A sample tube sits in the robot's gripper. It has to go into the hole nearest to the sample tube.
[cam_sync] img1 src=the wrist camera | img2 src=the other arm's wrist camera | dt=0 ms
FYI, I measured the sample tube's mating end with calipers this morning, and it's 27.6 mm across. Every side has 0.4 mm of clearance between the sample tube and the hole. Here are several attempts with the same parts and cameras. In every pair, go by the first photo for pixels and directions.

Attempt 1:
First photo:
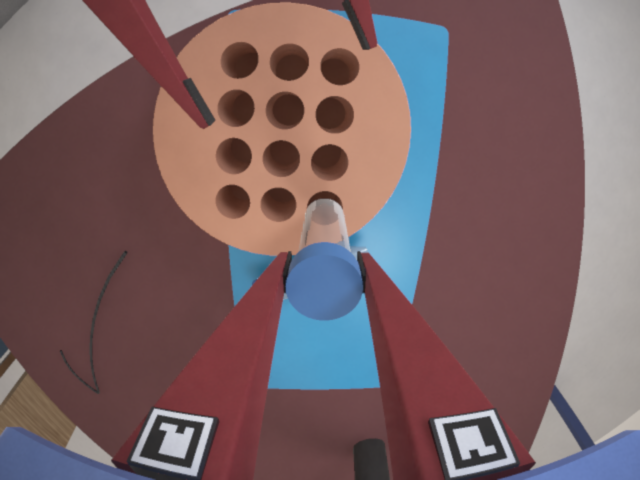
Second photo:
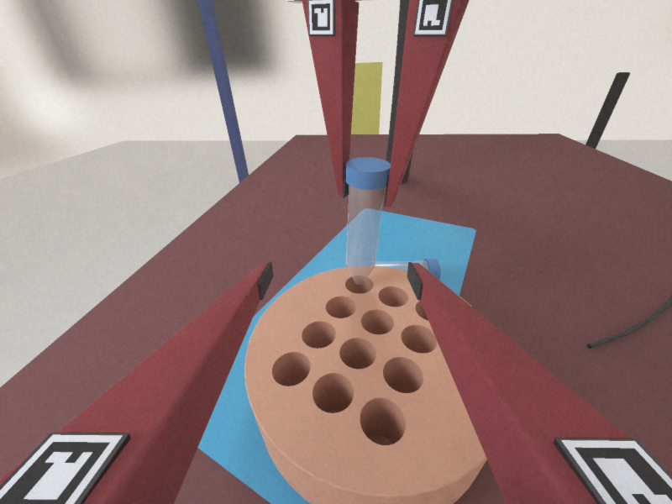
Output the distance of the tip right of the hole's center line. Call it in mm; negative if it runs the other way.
-0.1

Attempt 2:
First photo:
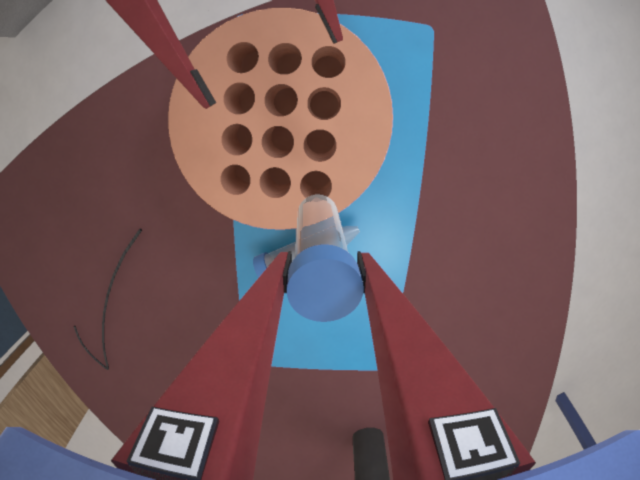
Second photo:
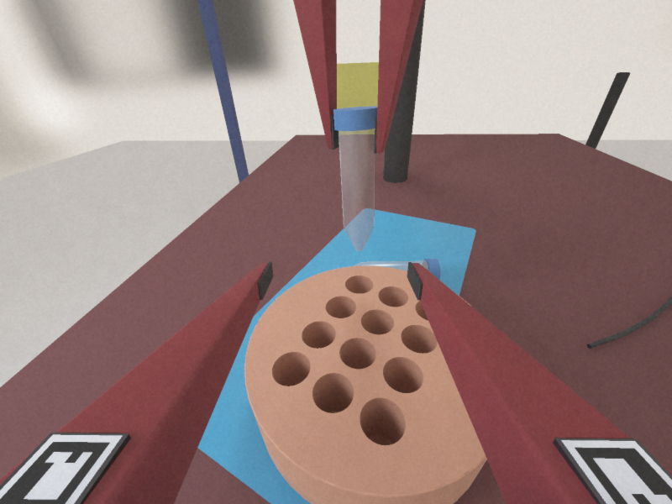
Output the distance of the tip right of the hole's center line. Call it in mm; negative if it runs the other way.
1.3

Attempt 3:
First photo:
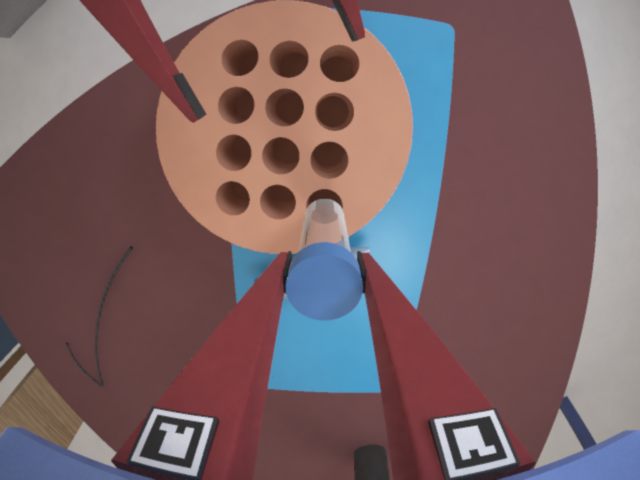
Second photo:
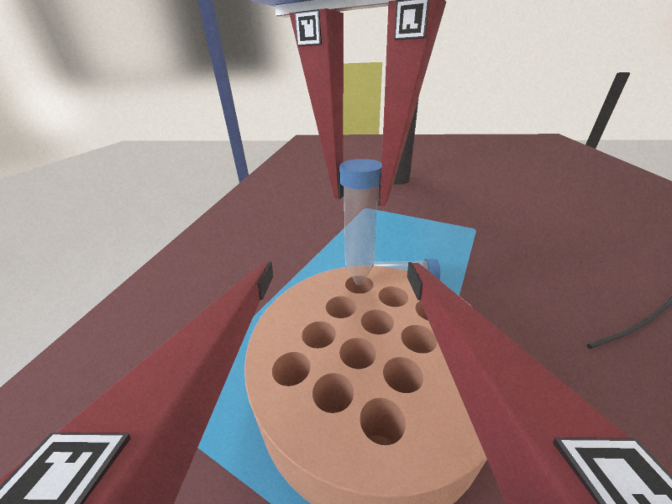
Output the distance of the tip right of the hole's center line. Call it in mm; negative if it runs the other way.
0.0

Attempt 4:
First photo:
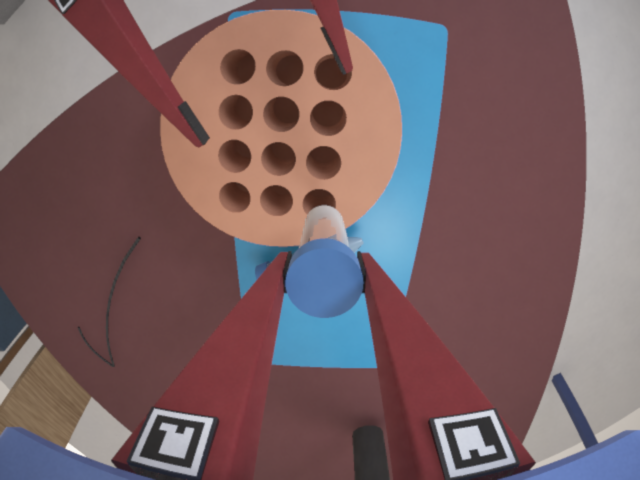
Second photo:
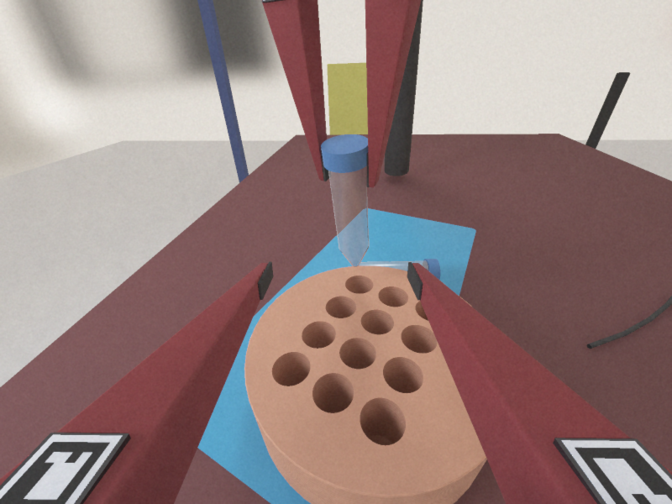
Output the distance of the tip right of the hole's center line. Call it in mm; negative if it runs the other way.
4.0
